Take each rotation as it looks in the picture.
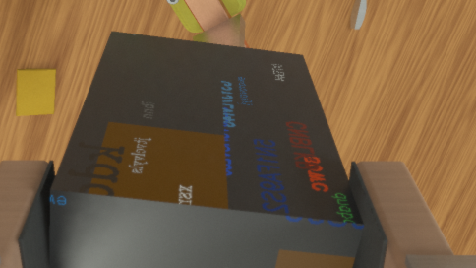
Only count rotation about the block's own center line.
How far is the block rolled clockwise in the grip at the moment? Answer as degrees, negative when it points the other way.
7

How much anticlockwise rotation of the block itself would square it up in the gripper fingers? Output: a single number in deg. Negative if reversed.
7
